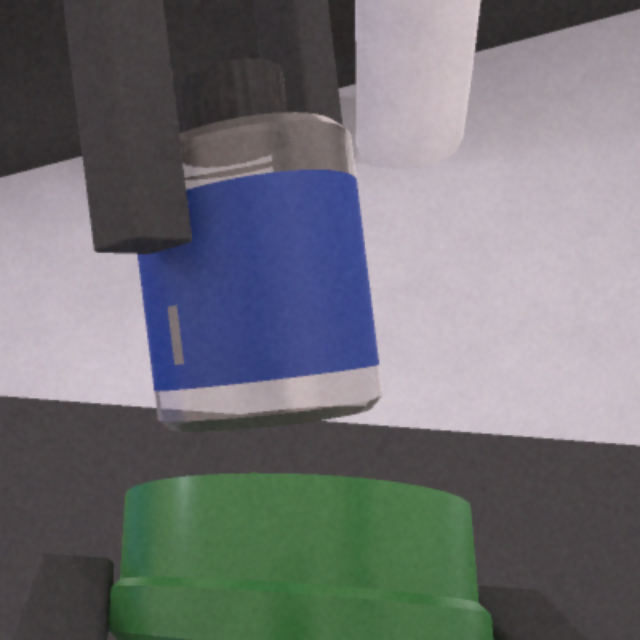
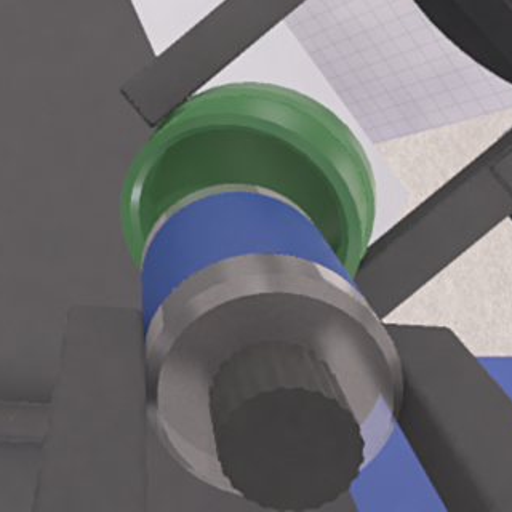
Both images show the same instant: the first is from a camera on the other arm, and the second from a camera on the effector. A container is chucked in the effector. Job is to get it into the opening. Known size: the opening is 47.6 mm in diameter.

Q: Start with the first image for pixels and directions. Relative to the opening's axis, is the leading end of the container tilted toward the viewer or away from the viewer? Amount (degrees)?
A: 20° away
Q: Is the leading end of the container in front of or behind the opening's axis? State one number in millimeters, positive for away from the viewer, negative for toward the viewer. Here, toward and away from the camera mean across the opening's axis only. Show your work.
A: The first image: leading end at x=267, y=418, opening at x=287, y=505
The second image: leading end at x=231, y=266, opening at x=232, y=227
Let g be the gap along the axis, d the offset away from the first image's camera, and s the offset to the right in the first image
s ≈ -3.3 mm
In the first image it looks 15.3 mm out along the axis: 0.99 g - 0.16 d = 15.3
In the second image it looks 7.3 mm out along the axis: 0.48 g + 0.74 d - 0.47 s = 7.3
Solving: g = 15.1 mm, d = -2.0 mm
Final answer: -2.0
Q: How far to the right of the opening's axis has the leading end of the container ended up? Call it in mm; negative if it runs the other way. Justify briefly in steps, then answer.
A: Leading end at x=267, y=418, opening at x=287, y=505
Gap along the axis ≈ 15.2 mm
Pushed straight in, it lands at x=267, y=503
Its miss has a component of 20.1 px to the left
Scale that way ≈ 6.01 px/mm
Offset = 20.1 / 6.01 = 3.3 mm
Final answer: -3.3
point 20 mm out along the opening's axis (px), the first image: x=286, y=395
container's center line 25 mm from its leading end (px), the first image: x=250, y=278
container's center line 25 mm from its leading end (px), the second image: x=249, y=323
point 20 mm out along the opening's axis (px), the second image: x=209, y=267
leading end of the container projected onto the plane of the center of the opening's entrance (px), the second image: x=247, y=236
